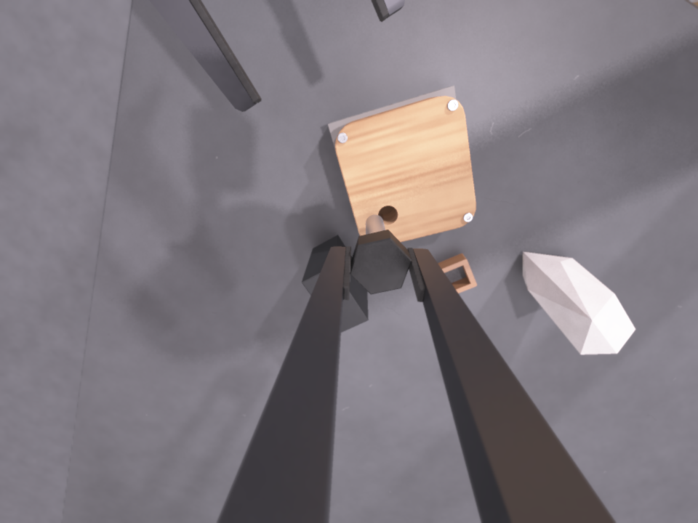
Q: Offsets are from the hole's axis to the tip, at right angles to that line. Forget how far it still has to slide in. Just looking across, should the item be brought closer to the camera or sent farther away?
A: closer
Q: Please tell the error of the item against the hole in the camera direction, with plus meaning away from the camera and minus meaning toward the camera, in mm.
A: +1 mm
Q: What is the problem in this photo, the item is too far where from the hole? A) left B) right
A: A
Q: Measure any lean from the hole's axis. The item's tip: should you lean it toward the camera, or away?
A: toward
